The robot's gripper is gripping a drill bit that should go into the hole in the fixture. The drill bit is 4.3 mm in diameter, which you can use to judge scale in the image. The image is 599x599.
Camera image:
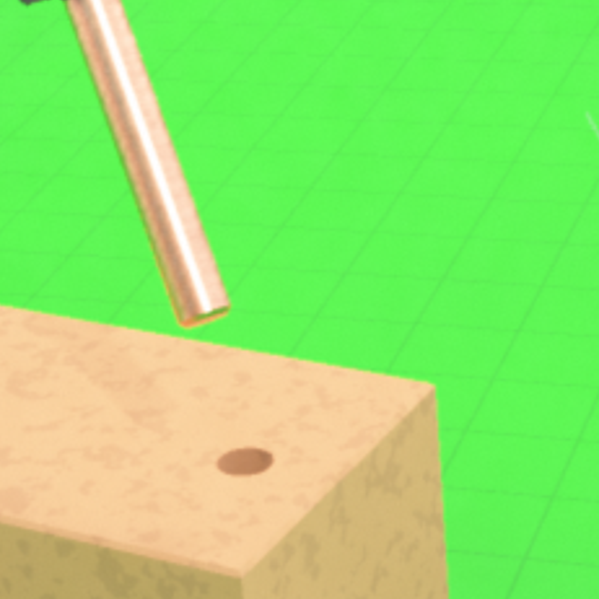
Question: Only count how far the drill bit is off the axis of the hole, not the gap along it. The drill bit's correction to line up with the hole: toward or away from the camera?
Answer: Away
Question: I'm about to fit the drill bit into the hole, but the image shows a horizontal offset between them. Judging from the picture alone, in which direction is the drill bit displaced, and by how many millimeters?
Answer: Left, 1.9 mm.
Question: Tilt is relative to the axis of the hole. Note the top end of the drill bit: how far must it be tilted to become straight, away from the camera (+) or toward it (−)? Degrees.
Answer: -31°
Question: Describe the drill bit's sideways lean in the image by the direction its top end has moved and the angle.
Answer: Left, 14°
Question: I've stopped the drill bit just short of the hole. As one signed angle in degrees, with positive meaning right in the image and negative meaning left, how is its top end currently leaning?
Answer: -14°
